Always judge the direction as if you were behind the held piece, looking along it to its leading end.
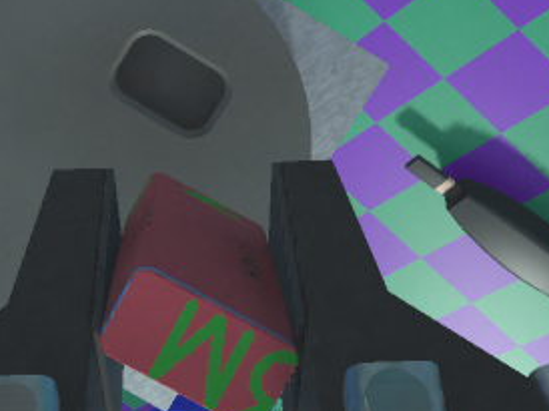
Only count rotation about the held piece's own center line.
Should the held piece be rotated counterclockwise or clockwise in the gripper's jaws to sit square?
counterclockwise
